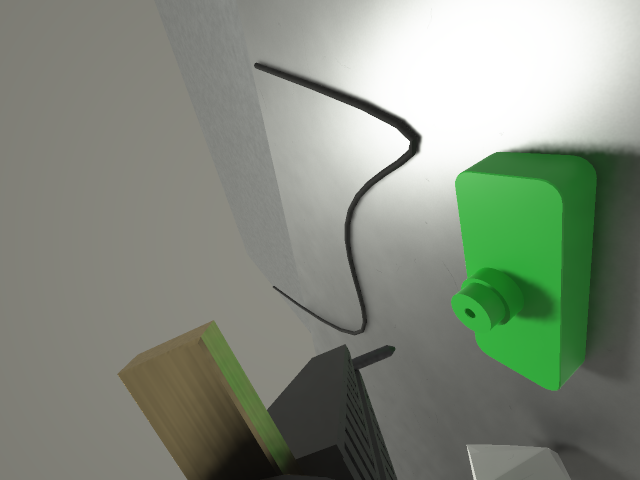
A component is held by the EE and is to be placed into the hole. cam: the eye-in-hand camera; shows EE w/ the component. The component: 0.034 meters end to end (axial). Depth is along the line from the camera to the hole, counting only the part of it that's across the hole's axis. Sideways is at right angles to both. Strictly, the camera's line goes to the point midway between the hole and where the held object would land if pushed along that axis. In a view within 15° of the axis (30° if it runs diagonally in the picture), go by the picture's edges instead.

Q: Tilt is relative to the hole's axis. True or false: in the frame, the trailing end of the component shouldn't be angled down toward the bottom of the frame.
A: False

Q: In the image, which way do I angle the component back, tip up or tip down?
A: Tip up

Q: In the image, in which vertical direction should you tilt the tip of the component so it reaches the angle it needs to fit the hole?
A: Up

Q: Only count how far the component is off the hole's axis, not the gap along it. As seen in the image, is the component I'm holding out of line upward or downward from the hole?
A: upward

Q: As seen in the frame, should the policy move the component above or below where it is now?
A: Below
